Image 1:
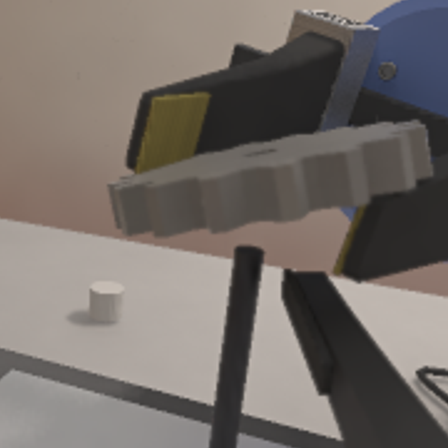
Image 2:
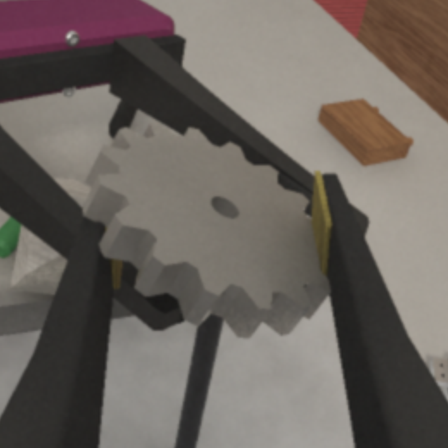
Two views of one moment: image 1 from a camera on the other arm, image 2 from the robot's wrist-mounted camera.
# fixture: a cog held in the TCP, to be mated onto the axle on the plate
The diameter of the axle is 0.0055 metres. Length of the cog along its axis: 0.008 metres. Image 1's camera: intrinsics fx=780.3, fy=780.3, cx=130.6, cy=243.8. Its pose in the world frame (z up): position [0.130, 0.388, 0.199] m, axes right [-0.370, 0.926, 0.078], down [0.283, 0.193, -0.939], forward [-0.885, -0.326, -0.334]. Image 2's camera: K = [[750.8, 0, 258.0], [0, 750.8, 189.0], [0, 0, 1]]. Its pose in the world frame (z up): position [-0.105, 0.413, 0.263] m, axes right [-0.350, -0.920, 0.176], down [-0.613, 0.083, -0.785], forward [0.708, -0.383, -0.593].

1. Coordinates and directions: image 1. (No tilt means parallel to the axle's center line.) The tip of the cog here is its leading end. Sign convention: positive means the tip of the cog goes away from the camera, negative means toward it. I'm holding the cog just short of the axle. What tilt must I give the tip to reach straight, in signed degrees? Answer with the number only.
7
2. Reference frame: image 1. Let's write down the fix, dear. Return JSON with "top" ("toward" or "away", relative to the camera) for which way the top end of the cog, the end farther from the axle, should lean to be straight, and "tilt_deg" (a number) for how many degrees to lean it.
{"top": "toward", "tilt_deg": 7}
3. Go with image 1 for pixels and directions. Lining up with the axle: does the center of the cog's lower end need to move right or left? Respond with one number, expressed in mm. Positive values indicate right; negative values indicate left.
-2
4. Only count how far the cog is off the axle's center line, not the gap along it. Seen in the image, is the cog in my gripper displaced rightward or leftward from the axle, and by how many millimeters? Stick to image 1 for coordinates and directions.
Rightward, 2 mm
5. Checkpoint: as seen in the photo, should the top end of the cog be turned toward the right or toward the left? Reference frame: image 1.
right
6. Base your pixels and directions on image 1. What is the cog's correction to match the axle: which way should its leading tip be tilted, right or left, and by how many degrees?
Left, 18 degrees
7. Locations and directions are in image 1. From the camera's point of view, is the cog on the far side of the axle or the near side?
The near side
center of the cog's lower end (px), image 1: x=268, y=198
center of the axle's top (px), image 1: x=249, y=250
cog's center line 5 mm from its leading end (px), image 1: x=263, y=169
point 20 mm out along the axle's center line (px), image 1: x=264, y=142
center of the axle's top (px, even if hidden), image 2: x=217, y=287
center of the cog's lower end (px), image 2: x=207, y=235
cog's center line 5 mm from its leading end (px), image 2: x=218, y=217
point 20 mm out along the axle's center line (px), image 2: x=232, y=214
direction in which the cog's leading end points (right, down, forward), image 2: [-0.48, 0.74, 0.47]
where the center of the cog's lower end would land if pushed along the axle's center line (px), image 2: x=199, y=275
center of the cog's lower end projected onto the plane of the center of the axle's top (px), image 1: x=259, y=259
